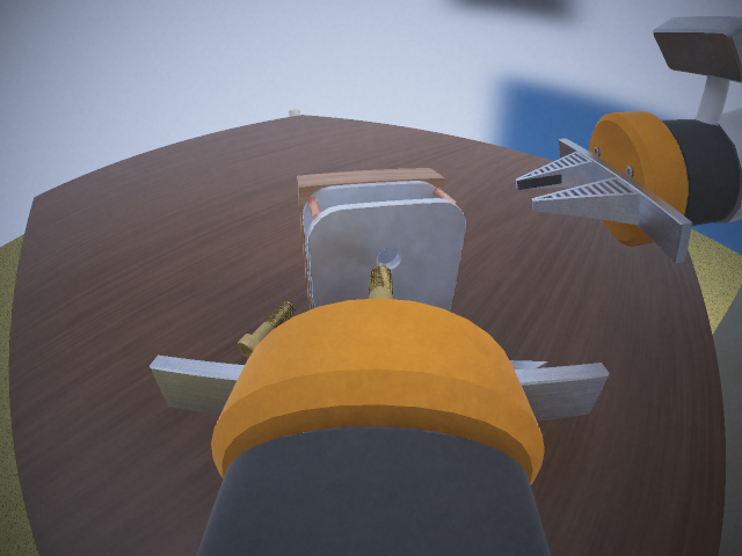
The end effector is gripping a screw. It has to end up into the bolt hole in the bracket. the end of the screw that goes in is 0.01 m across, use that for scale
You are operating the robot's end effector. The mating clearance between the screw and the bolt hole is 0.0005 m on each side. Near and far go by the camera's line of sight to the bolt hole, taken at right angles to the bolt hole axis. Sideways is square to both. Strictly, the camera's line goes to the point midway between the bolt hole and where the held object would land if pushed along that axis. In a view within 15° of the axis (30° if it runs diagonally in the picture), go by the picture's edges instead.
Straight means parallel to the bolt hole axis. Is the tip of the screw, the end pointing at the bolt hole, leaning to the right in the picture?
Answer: Yes
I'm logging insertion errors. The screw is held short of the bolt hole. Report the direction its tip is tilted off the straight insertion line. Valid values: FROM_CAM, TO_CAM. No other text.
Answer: FROM_CAM
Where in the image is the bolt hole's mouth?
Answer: (389, 258)
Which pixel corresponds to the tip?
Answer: (381, 273)
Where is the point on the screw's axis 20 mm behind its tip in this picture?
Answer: (380, 294)
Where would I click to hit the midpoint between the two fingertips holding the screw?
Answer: (380, 308)
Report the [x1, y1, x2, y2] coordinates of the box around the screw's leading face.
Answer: [370, 264, 391, 283]
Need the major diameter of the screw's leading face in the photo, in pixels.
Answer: 21 px
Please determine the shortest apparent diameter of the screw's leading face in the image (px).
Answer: 19 px
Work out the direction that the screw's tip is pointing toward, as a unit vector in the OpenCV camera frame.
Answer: [0.03, -0.43, 0.90]
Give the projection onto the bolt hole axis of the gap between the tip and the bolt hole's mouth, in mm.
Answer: 10.4 mm
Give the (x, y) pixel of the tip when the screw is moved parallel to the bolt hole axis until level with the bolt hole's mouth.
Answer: (375, 262)
